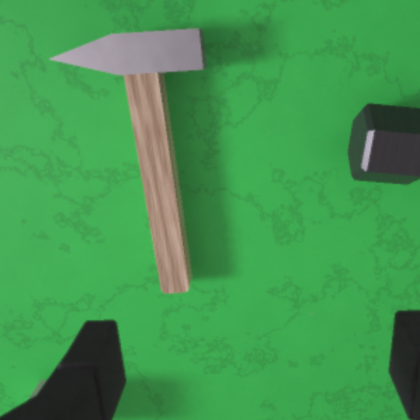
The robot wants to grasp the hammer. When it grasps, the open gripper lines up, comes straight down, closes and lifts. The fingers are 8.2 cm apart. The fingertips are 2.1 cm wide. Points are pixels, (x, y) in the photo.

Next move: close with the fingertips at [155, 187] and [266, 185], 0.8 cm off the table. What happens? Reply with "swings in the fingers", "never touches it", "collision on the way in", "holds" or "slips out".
collision on the way in
